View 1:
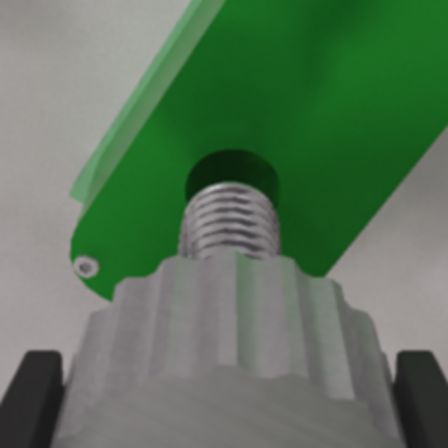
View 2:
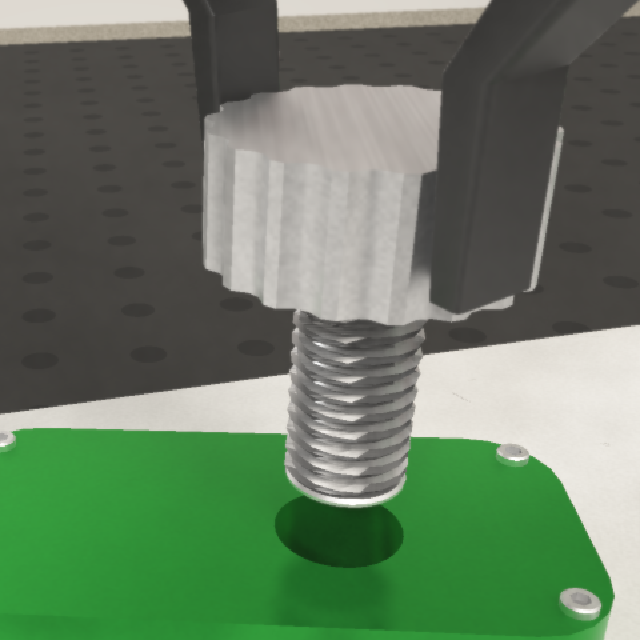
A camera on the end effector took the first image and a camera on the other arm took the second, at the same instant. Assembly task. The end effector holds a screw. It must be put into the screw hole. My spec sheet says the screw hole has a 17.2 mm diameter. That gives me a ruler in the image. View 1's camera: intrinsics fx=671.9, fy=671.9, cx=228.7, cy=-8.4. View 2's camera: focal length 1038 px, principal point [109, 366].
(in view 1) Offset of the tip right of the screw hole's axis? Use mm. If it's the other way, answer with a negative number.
0

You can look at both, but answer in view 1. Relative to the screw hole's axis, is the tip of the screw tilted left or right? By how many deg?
0°

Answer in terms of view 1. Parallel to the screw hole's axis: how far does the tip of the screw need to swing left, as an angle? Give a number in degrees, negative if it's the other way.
0

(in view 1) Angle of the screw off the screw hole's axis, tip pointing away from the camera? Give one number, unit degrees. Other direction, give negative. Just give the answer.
0
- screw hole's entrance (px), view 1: [232, 191]
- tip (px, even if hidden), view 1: [230, 221]
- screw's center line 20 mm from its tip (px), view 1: [229, 312]
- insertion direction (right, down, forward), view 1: [0.00, -0.30, 0.95]
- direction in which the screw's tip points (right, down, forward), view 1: [0.00, -0.30, 0.95]
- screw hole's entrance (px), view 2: [338, 527]
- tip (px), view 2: [344, 475]
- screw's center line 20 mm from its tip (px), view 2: [357, 339]
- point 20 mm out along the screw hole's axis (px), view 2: [349, 399]
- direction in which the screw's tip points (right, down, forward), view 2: [0.02, 0.89, 0.46]
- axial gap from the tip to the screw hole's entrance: 9 mm
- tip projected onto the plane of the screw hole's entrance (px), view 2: [339, 530]
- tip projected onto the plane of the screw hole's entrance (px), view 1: [230, 190]

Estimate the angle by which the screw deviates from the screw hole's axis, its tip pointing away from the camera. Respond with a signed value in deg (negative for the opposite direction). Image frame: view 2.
0
